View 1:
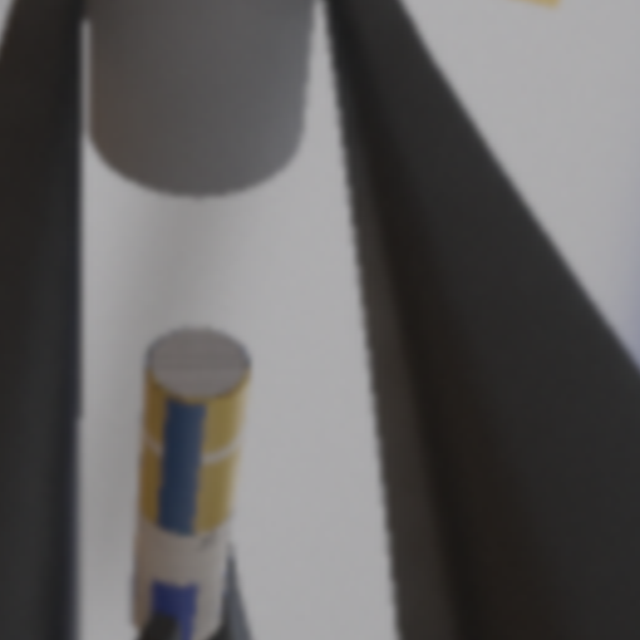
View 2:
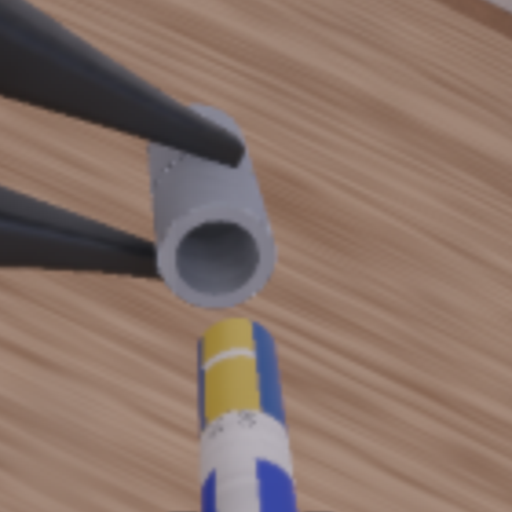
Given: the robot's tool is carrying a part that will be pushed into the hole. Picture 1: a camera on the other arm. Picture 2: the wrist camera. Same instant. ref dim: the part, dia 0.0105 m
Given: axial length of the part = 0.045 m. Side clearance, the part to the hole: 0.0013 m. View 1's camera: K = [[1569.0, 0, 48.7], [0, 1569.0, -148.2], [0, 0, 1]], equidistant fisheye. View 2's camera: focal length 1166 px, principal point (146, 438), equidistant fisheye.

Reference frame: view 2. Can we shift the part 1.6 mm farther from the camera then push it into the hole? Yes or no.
No. Tilt the part's rear end 3.1 degrees right, pivoting on its tip. Then make that move, and guide it straight in.
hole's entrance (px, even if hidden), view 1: (195, 127)
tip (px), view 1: (198, 361)
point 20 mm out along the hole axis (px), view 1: (187, 287)
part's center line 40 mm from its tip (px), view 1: (176, 595)
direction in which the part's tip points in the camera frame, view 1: [0.00, -0.88, -0.47]
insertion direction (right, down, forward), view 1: [-0.02, -0.86, -0.51]
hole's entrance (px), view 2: (217, 258)
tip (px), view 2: (236, 351)
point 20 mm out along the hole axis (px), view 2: (229, 323)
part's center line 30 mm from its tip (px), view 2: (247, 493)
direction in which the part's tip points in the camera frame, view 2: [0.02, -0.59, 0.81]
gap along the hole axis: 29.8 mm
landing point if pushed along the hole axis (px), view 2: (216, 249)
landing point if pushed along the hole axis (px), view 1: (212, 133)
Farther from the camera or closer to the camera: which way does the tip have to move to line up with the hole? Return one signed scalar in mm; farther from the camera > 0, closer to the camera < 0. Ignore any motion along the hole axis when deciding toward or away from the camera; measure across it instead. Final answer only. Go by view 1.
0.7
